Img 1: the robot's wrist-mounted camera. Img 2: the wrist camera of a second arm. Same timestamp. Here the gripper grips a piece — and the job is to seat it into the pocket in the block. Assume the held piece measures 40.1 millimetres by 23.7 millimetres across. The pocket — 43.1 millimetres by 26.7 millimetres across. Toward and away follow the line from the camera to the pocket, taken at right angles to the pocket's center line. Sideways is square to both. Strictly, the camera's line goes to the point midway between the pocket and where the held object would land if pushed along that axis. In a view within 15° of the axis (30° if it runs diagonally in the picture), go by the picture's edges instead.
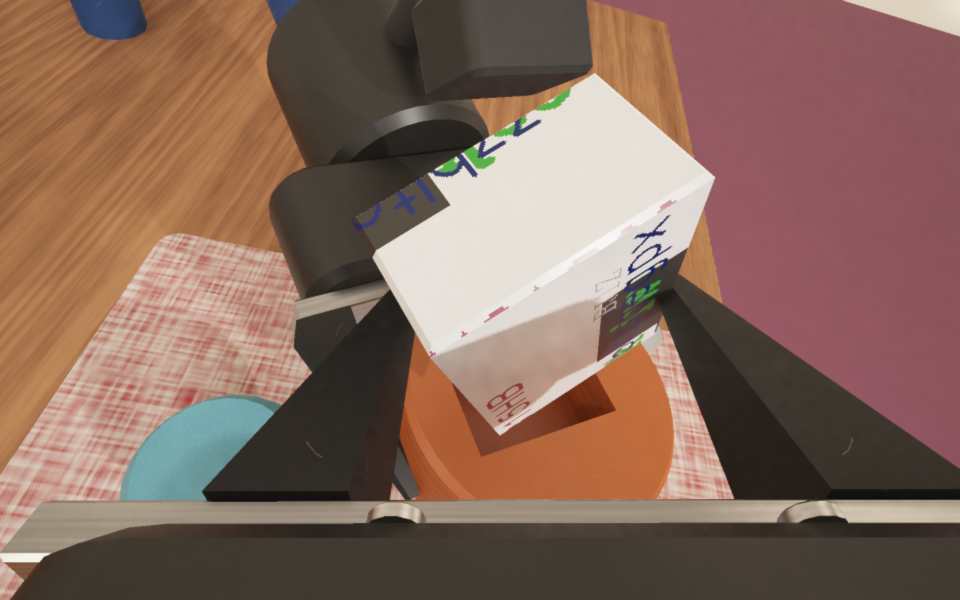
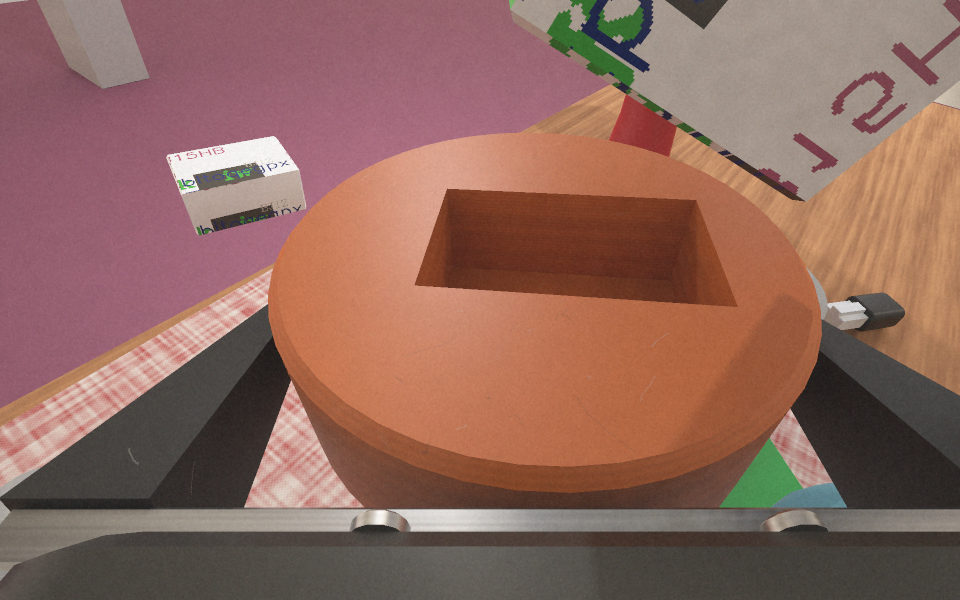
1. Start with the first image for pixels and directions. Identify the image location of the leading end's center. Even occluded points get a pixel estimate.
[547, 342]
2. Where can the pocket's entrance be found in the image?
[532, 386]
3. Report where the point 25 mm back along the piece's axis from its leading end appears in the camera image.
[539, 295]
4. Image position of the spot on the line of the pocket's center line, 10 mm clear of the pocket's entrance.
[547, 368]
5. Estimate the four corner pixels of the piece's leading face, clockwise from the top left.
[452, 349], [588, 263], [648, 334], [501, 430]
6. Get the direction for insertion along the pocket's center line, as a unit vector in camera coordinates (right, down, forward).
[-0.30, 0.57, 0.76]
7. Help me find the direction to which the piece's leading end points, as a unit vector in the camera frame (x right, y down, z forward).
[0.19, 0.42, 0.89]
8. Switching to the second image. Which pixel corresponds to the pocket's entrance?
[569, 238]
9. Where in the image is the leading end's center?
[646, 78]
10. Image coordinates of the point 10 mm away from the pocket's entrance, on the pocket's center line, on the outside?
[576, 180]
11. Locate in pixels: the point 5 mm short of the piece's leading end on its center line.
[677, 38]
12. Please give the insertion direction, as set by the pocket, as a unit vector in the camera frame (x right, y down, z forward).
[0.02, 0.74, 0.68]
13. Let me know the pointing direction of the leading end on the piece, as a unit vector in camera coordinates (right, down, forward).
[-0.49, 0.60, 0.63]
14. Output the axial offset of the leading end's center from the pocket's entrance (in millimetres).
24.1
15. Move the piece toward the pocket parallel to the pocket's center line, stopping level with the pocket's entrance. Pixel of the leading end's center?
[612, 244]
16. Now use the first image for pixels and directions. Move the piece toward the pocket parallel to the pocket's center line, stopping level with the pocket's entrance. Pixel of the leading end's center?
[510, 388]
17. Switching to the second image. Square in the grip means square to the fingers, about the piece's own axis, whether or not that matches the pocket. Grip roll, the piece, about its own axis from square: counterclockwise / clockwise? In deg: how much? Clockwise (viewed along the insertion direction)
30.6° counterclockwise
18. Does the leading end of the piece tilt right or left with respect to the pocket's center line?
left
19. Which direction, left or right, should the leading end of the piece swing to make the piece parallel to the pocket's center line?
right
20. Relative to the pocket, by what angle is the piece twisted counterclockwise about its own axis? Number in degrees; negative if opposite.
8.0
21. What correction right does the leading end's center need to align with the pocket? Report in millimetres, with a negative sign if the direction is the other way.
-6.5
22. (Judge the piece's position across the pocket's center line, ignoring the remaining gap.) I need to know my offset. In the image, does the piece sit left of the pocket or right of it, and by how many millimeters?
Right of it, 6.5 mm
